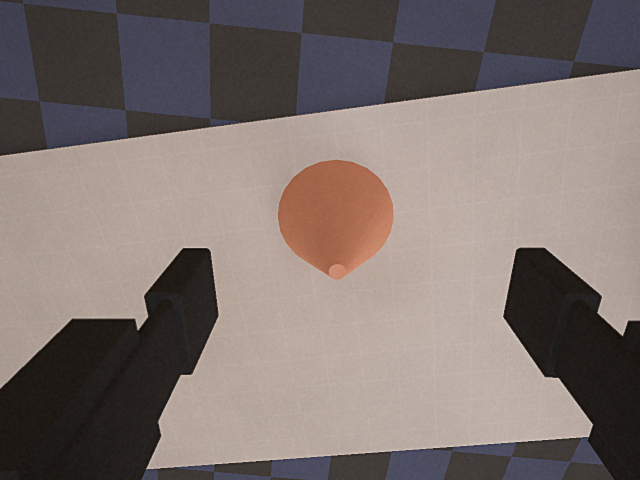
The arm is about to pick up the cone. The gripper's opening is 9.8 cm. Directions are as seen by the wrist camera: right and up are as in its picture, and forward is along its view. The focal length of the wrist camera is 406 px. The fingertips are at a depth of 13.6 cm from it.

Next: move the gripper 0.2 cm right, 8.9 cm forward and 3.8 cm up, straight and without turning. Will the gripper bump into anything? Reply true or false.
true

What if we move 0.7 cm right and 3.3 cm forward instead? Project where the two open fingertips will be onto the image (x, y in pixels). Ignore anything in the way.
(252, 275) and (488, 275)

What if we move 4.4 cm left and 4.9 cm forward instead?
(146, 272) and (360, 272)

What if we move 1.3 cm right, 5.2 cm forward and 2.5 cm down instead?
(271, 326) and (484, 326)

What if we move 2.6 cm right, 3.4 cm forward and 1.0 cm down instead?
(298, 298) and (534, 298)

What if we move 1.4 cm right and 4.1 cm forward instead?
(271, 273) and (497, 273)

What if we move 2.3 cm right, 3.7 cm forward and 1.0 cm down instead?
(289, 298) and (521, 298)

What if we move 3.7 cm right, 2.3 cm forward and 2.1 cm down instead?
(324, 330) and (577, 332)

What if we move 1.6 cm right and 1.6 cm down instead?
(261, 330) and (556, 331)
